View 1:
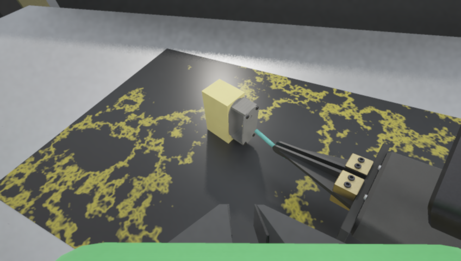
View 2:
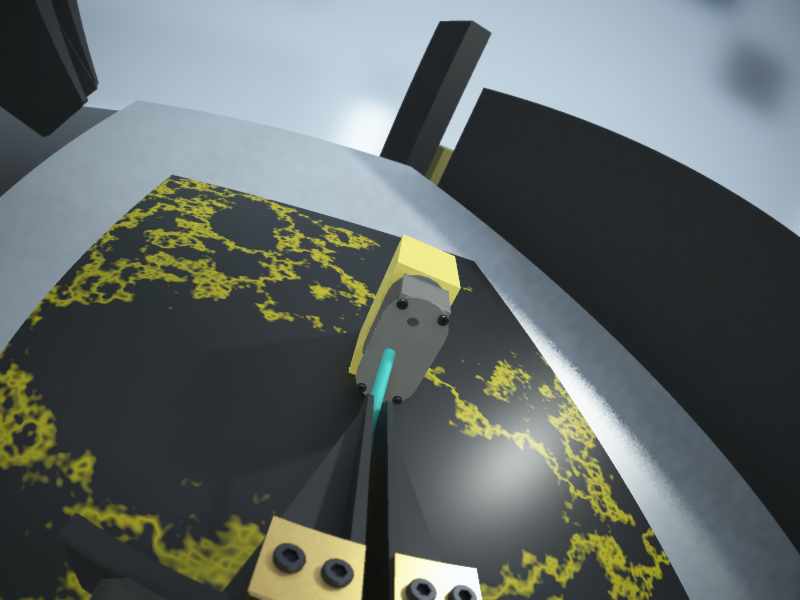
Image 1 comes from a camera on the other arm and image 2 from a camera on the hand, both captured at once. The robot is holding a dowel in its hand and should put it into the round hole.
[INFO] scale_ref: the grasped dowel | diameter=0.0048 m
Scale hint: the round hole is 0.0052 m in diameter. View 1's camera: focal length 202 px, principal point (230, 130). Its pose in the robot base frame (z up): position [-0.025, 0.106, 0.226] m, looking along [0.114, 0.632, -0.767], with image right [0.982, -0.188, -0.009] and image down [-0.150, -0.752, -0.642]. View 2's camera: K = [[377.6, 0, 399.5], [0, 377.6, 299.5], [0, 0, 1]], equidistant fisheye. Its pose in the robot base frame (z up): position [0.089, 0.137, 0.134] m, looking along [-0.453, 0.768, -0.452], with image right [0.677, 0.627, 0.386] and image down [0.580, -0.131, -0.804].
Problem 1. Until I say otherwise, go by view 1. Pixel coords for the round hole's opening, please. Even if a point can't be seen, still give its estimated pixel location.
(250, 117)
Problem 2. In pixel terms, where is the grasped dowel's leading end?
(255, 130)
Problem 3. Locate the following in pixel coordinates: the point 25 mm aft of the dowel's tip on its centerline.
(272, 144)
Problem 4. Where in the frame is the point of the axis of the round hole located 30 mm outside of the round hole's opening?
(272, 130)
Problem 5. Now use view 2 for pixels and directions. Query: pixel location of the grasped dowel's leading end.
(389, 351)
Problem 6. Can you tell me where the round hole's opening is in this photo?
(412, 322)
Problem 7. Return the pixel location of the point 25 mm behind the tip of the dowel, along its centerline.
(375, 402)
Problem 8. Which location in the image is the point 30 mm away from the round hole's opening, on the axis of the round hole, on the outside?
(409, 367)
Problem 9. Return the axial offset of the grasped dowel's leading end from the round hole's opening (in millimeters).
11.7 mm
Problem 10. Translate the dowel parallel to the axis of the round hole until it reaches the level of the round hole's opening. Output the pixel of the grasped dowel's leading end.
(392, 336)
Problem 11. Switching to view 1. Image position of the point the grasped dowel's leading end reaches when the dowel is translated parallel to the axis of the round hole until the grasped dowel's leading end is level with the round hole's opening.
(247, 125)
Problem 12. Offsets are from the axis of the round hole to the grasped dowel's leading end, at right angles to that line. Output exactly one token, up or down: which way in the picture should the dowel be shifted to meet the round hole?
up
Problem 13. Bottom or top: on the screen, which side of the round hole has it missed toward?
bottom
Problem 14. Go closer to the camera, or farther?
Closer.
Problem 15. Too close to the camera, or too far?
Too far.
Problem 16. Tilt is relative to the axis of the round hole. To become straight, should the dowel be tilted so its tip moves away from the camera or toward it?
It should be tilted so its tip moves away from the camera.
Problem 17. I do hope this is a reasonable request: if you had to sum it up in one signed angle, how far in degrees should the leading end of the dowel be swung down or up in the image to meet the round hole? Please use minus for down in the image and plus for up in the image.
-9.9°
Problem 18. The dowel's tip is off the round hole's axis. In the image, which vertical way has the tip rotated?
Up
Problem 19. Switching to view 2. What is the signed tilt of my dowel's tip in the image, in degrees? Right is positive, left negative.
5.9°
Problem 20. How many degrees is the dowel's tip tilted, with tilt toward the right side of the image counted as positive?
5.9°
